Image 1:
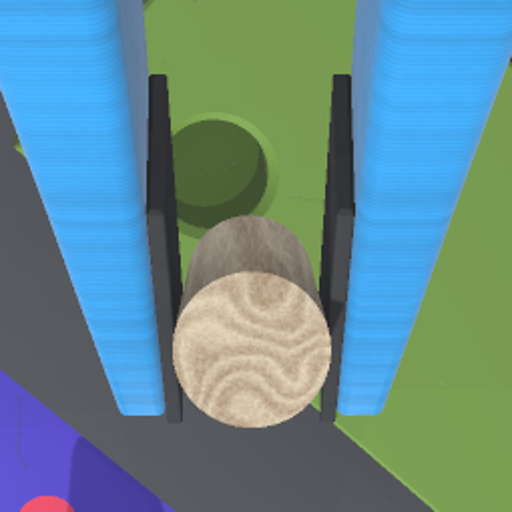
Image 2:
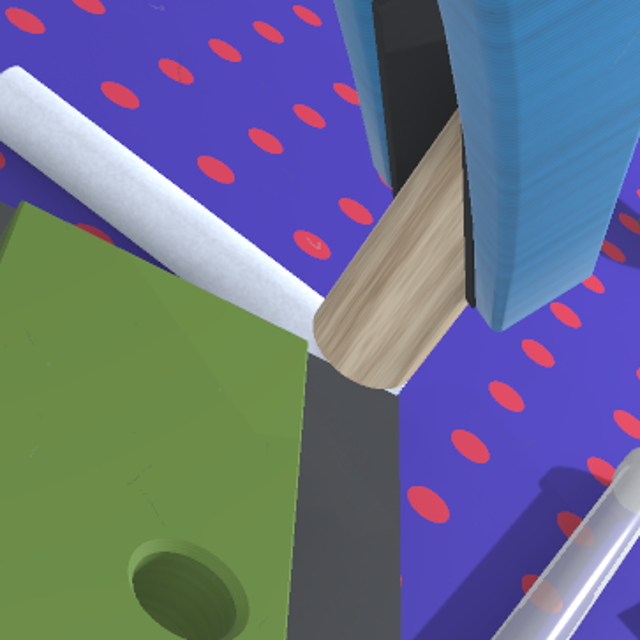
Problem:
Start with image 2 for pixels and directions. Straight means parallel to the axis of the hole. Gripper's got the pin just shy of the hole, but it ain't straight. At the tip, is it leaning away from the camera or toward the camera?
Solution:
Away
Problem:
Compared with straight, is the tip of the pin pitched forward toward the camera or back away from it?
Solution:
The tip is pitched back away from the camera.
